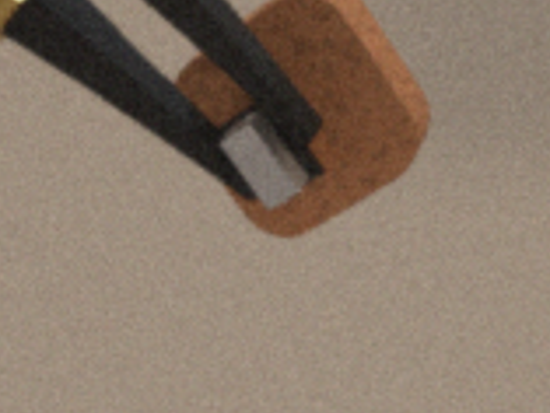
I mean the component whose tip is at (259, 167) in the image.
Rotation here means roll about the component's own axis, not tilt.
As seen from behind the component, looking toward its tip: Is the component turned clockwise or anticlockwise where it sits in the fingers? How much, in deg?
Anticlockwise, 12°
